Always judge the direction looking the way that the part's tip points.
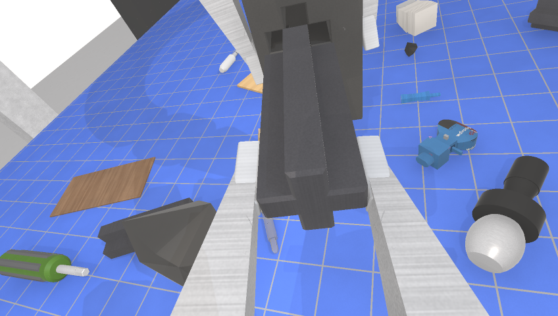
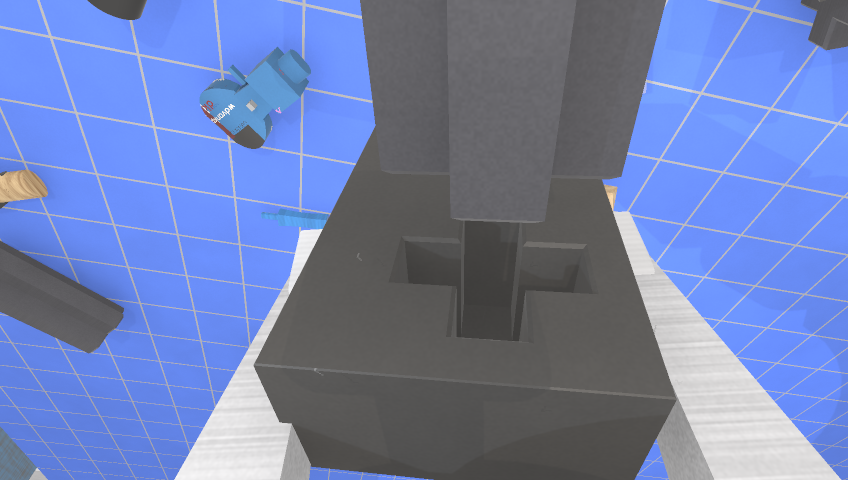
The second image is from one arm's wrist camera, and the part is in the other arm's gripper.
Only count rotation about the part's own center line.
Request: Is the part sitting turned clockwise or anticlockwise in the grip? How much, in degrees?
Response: anticlockwise, 8°
